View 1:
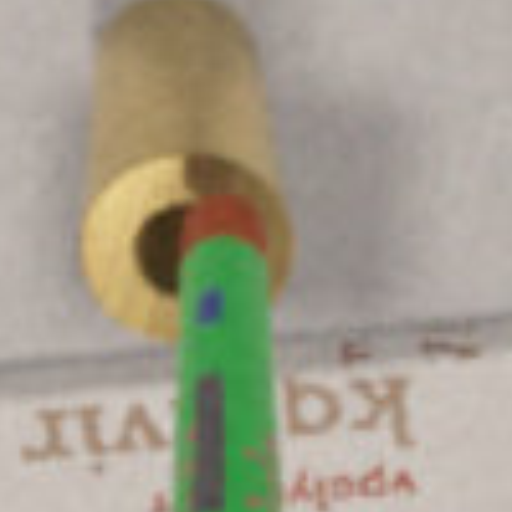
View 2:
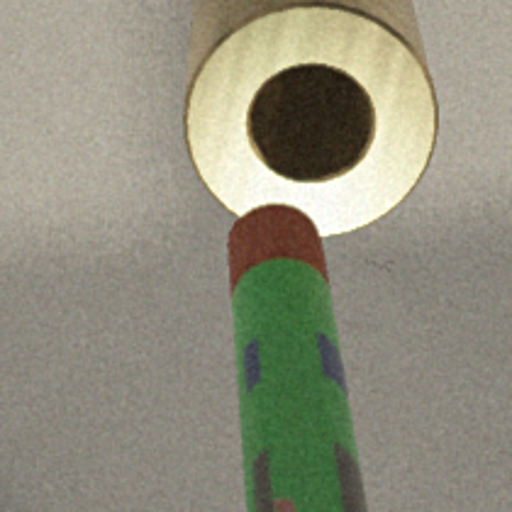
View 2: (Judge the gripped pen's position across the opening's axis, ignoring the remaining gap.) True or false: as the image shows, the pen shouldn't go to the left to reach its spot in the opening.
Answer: True
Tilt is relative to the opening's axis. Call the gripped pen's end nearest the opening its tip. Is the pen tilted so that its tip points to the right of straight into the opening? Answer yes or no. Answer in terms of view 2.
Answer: no
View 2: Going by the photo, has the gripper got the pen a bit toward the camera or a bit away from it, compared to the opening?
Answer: A bit away from the camera, 6 mm.
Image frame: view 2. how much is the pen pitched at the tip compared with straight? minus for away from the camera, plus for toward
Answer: +2°
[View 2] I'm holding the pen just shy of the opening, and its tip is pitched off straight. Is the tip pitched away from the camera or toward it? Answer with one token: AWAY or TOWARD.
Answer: TOWARD
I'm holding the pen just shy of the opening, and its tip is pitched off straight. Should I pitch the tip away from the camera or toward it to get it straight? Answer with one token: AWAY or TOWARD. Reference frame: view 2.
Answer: AWAY
